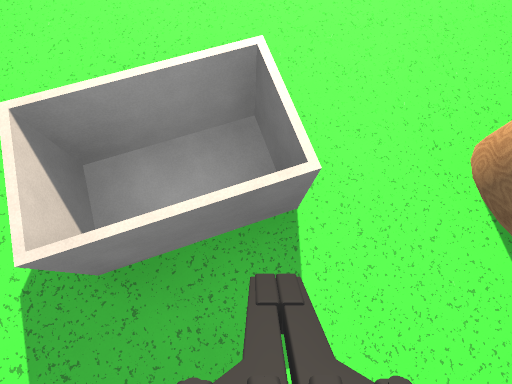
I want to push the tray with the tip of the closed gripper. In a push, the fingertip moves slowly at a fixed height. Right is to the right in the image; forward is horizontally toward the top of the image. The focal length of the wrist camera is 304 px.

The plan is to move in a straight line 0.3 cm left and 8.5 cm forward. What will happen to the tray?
It slides, and turns counterclockwise by about 40° (seen from above).
